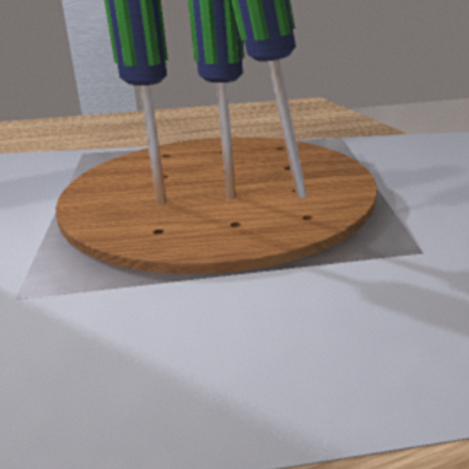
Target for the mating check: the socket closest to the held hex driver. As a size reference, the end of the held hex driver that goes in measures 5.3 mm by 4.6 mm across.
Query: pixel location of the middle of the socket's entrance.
(307, 217)
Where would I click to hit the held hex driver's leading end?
(301, 196)
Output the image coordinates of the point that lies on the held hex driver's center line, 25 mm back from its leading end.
(292, 150)
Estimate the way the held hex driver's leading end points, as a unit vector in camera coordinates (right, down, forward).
[0.13, 0.87, 0.48]
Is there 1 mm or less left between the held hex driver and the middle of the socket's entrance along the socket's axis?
No
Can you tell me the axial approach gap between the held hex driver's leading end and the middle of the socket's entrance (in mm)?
12.1
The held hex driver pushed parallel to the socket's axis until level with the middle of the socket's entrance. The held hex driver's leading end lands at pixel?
(302, 218)
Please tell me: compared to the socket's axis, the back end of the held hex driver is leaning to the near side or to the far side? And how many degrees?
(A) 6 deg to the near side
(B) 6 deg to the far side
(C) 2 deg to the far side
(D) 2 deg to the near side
D
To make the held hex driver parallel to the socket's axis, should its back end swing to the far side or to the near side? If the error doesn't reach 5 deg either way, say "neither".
neither
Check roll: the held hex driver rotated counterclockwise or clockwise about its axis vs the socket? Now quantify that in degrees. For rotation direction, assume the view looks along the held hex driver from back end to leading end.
Unclear from this view: probably between 35 deg clockwise and 29 deg counterclockwise. A closer look or another angle would help.
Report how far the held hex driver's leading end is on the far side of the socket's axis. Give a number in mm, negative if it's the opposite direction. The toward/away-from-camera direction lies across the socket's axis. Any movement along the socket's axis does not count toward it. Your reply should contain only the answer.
-0.4
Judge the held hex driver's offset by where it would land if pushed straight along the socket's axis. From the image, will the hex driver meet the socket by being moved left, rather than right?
No
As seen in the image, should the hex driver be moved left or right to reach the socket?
Right
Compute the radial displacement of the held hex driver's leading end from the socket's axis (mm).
2.8
